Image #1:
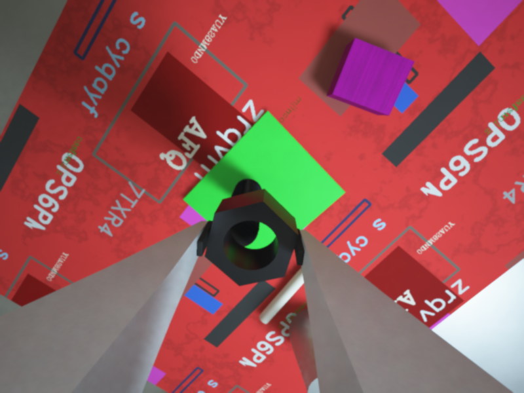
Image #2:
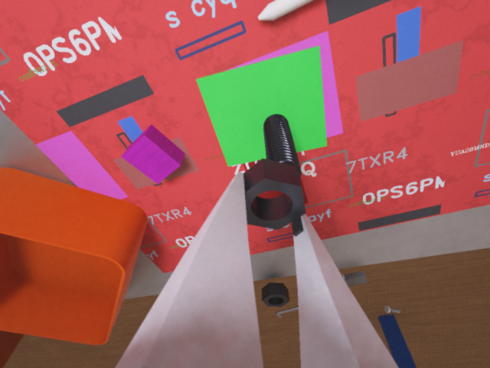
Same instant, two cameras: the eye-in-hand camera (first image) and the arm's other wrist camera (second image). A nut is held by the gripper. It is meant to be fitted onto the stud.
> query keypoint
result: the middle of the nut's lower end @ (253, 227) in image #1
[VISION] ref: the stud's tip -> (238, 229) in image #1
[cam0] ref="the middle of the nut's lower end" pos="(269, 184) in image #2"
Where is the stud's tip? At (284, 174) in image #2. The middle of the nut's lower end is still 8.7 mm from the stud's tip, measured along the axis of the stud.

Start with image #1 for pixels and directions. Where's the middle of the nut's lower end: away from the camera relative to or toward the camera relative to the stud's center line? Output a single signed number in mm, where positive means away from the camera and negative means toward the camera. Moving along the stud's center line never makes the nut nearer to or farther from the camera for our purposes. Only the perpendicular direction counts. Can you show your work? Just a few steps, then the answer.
Image #1: leading end at (253, 227), stud at (238, 229)
Image #2: leading end at (269, 184), stud at (284, 174)
Let g be the gap along the axis, d the offset away from image #1's camera, and s the offset to the right in image #1
s ≈ 6.7 mm
In image #1 it looks -2.6 mm out along the axis: 0.43 g + 0.9 d - 0.05 s = -2.6
In image #2 it looks 4.0 mm out along the axis: 0.62 g - 0.44 d - 0.65 s = 4.0
Solving: g = 8.7 mm, d = -6.7 mm
=> -6.7

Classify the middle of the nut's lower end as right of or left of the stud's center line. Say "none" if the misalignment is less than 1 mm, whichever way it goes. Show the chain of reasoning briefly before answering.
Leading end at (253, 227), stud at (238, 229)
Gap along the axis ≈ 8.7 mm
Pushed straight on, it lands at (254, 219)
Its miss has a component of 14.2 px right
Scale that way ≈ 2.12 px/mm
Offset = 14.2 / 2.12 = 6.7 mm
=> Right
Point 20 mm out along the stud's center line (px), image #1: (232, 250)
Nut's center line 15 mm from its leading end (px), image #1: (251, 243)
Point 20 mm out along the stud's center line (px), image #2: (288, 198)
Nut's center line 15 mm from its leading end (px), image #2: (271, 203)
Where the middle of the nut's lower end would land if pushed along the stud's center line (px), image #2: (268, 175)
